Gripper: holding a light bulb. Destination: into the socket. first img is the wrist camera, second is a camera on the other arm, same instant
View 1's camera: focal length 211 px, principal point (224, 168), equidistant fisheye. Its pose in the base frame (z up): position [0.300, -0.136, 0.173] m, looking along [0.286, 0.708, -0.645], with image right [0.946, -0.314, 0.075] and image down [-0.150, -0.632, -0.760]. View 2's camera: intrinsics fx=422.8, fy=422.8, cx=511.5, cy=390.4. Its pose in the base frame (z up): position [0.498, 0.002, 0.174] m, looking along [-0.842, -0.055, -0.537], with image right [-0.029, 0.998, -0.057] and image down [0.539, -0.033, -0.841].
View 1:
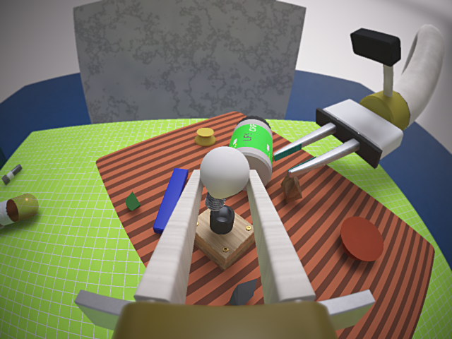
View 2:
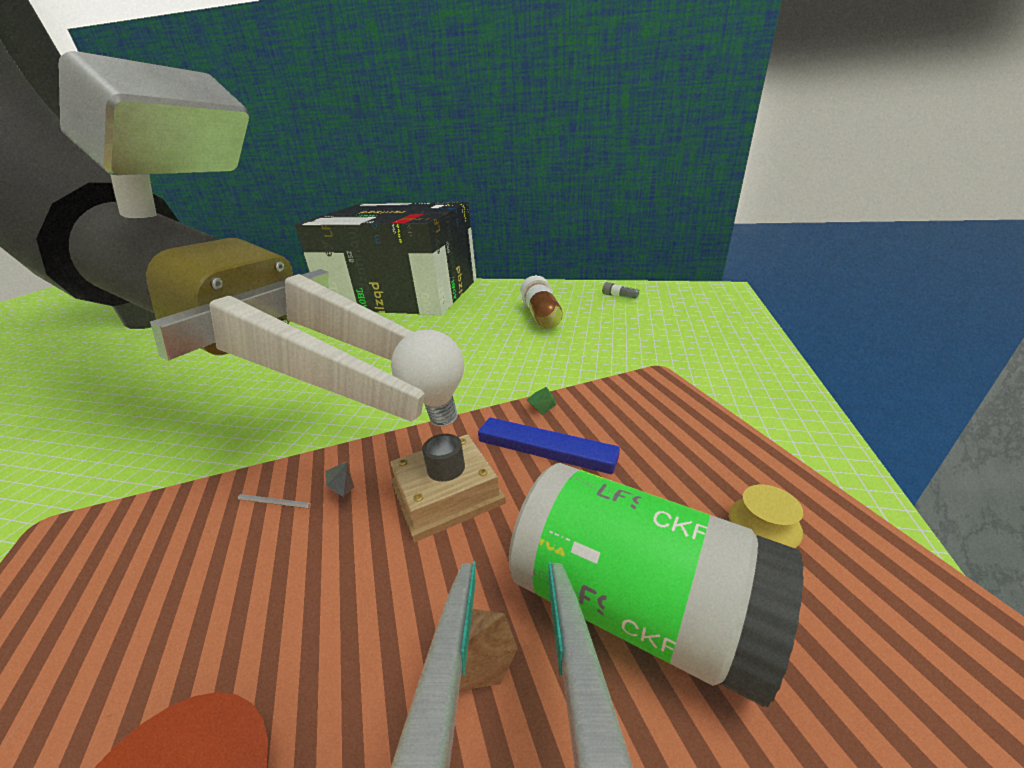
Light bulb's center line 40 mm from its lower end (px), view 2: (423, 351)
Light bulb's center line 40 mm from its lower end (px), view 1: (227, 161)
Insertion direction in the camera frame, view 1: [-0.07, 0.76, 0.65]

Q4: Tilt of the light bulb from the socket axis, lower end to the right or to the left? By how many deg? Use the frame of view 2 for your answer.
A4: Right, 5 deg

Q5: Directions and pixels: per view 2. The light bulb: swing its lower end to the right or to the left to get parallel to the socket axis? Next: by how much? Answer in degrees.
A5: Left, 5 deg
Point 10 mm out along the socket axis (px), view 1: (223, 205)

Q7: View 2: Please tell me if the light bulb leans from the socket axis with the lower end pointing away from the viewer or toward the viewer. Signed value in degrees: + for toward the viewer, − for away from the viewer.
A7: -8

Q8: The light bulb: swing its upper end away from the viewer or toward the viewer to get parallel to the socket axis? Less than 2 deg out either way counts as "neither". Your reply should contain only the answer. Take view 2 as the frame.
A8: Away
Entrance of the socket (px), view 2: (441, 445)
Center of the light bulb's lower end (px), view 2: (443, 417)
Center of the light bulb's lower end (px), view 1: (214, 204)
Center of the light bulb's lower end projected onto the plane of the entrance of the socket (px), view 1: (213, 214)
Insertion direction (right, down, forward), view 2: [0.06, 0.84, 0.54]
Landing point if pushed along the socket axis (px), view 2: (447, 436)
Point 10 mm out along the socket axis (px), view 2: (438, 429)
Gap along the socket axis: 12.0 mm

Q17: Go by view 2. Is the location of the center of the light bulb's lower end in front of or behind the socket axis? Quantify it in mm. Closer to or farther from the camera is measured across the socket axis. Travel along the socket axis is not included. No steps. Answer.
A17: Behind, 6.1 mm

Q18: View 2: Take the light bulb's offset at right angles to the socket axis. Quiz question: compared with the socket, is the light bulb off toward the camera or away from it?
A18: Away from it
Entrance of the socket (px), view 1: (222, 213)
